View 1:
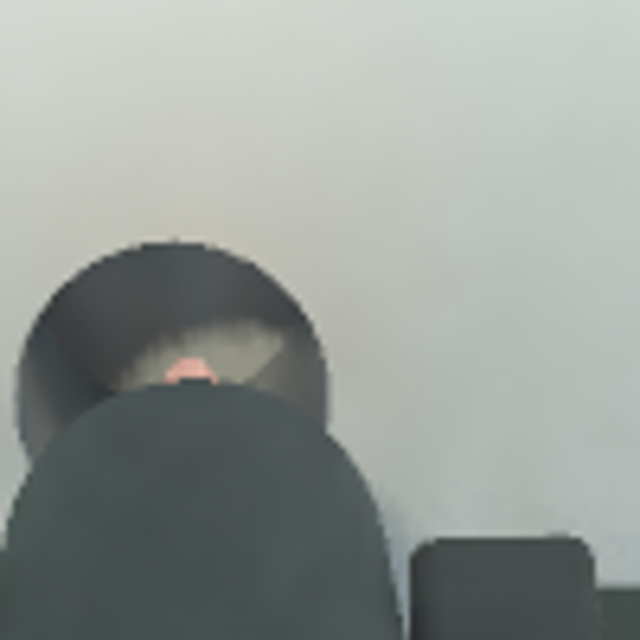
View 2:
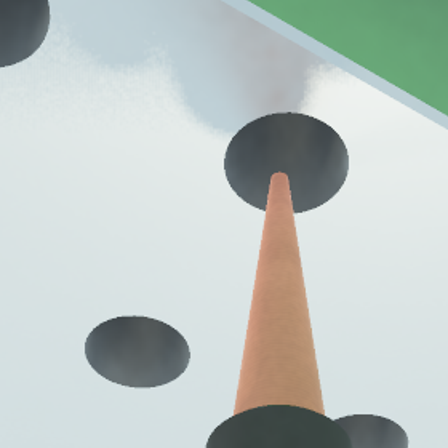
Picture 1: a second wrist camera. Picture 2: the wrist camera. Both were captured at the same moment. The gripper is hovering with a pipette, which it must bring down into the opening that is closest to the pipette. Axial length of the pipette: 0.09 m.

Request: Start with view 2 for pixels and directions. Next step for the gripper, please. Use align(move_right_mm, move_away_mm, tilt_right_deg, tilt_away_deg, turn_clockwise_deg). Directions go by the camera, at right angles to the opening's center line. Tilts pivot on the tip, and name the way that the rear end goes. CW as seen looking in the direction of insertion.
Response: align(0.8, -1.0, 0, 0, 0)
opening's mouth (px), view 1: (172, 398)
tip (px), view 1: (189, 379)
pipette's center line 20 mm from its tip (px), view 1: (191, 469)
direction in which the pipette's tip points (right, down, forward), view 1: [-0.01, -0.08, 1.00]
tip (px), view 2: (279, 179)
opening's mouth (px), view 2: (286, 165)
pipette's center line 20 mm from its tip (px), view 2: (279, 310)
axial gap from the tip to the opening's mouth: 1 mm
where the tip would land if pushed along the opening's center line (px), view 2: (279, 172)
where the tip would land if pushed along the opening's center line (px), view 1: (189, 375)
